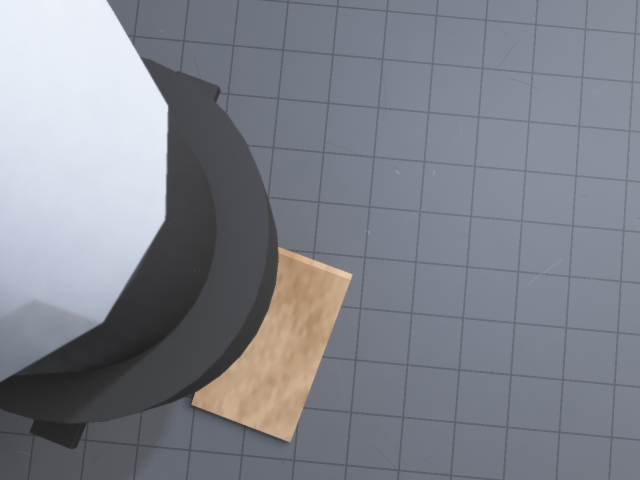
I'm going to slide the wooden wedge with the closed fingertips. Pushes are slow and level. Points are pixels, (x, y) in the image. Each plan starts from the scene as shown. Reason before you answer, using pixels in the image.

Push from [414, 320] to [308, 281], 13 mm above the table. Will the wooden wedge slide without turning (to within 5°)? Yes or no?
Center of mass: [278, 319]
Looking along the push, its line passes 17 mm right of the center of mass.
Pushing on the right turns it counterclockwise.
Answer: No

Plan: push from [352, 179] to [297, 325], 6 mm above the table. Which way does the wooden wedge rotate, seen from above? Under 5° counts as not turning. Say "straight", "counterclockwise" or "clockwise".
Center of mass: [278, 319]
Looking along the push, its line passes 7 mm left of the center of mass.
Pushing on the left turns it clockwise.
Answer: clockwise
